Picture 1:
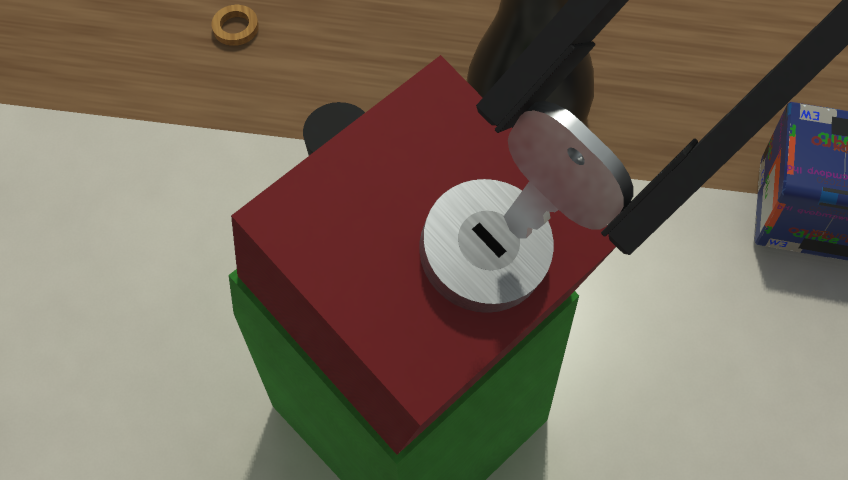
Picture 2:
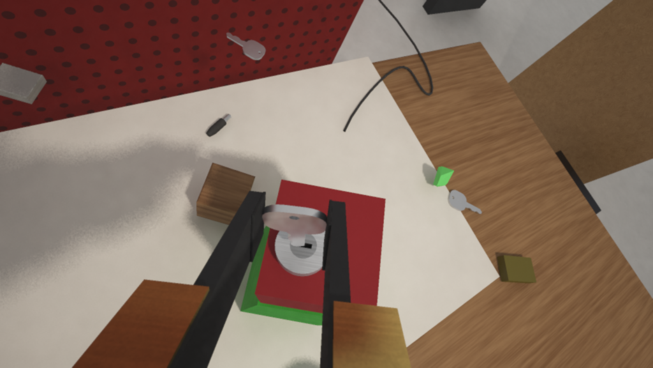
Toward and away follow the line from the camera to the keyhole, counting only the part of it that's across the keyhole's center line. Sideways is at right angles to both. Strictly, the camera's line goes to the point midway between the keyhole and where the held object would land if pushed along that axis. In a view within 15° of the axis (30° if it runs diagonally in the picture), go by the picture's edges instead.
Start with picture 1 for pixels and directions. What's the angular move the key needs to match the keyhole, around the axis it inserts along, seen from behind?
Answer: 3 degrees clockwise
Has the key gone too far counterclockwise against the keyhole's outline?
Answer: Yes
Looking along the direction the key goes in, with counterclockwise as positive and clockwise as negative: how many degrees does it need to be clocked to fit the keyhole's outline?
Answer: -3°
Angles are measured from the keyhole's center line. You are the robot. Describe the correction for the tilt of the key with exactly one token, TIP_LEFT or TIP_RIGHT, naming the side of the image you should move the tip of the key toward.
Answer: TIP_RIGHT
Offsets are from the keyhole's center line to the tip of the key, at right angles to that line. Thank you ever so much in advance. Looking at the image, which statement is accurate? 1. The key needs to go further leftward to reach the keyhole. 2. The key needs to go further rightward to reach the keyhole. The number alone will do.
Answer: 1
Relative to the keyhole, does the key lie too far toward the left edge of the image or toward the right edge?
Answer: It lies too far toward the right edge.
